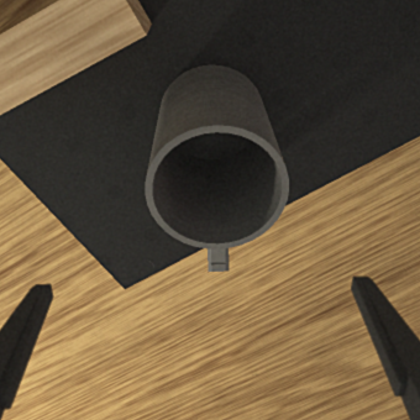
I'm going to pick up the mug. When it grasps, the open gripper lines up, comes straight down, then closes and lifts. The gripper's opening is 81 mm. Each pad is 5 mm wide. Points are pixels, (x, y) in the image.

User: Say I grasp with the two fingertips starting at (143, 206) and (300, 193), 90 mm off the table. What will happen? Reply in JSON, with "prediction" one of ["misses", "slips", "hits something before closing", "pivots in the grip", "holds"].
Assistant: {"prediction": "holds"}
